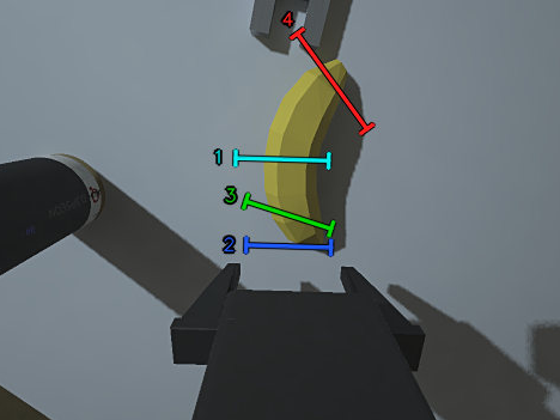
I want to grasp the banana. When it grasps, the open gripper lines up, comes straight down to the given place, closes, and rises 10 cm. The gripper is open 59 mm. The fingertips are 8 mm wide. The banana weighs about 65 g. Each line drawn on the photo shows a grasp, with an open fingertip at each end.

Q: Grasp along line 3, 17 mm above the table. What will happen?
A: It slips out of the fingers as they lift.
